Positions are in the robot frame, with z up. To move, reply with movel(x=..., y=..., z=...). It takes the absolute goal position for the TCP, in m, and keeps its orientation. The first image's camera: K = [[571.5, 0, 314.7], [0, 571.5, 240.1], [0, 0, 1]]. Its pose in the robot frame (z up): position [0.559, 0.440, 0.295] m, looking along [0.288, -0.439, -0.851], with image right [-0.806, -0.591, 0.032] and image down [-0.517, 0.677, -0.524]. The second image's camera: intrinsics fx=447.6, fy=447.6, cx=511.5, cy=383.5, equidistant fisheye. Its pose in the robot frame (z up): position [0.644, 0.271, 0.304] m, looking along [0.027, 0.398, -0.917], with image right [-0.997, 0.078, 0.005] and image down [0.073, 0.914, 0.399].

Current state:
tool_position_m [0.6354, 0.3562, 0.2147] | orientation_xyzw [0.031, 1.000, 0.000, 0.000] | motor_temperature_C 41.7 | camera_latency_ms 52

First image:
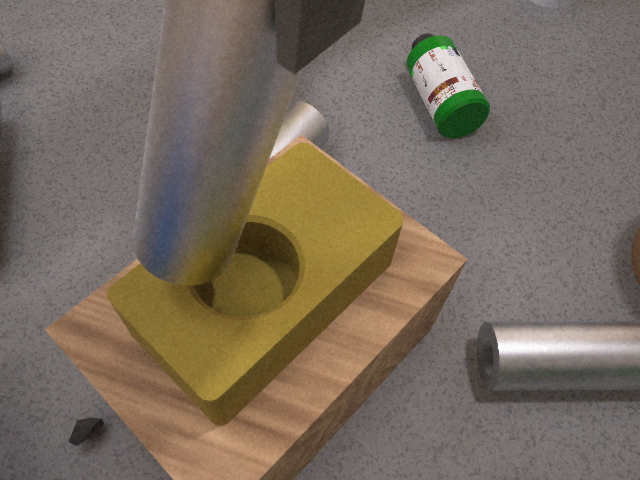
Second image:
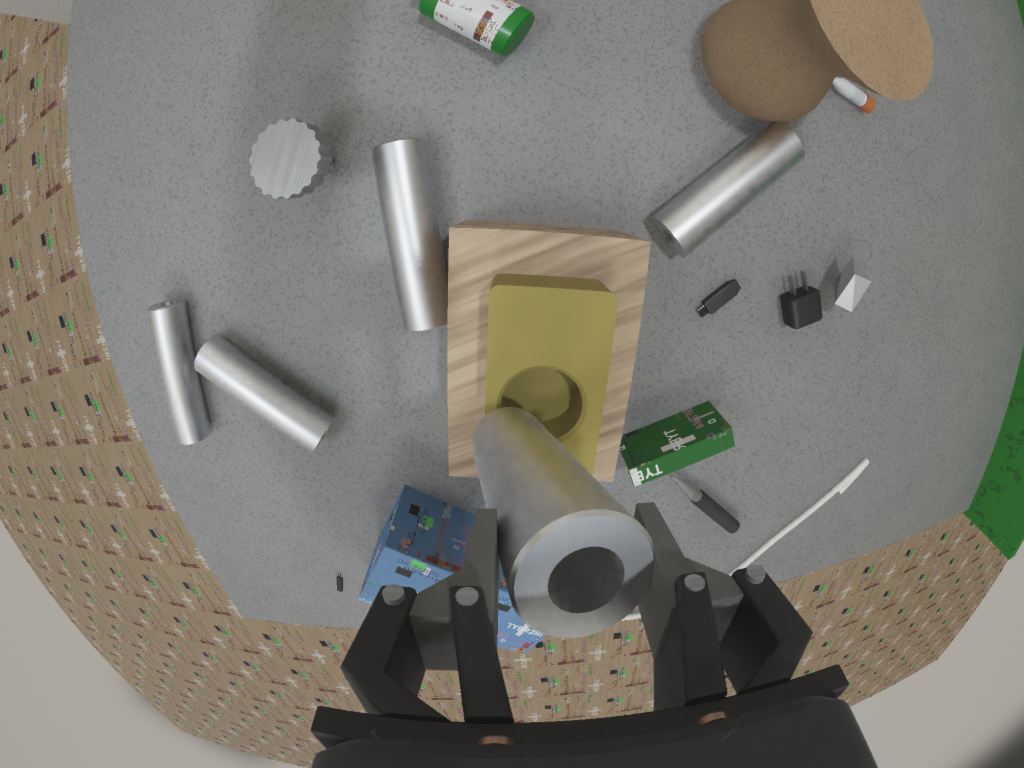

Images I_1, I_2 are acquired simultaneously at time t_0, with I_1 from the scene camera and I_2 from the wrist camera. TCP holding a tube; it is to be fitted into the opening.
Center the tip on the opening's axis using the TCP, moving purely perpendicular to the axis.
movel(x=0.6182, y=0.3452, z=0.2147)
